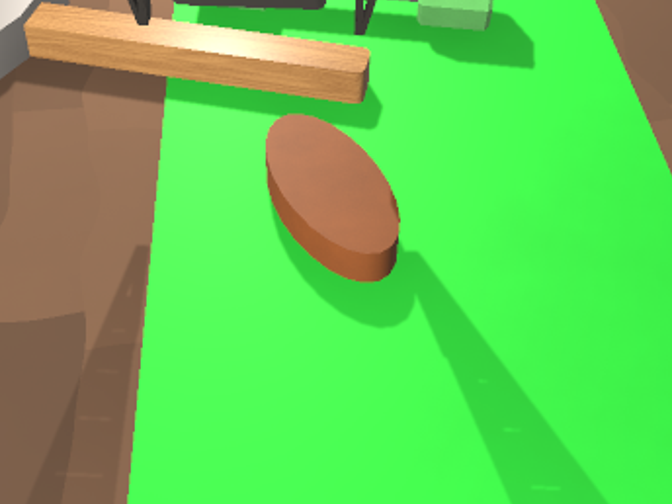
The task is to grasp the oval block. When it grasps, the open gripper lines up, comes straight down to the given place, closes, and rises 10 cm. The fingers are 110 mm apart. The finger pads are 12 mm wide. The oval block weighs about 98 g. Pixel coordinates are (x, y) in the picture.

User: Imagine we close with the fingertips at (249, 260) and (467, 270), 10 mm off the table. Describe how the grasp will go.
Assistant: It slips out as the fingers close.
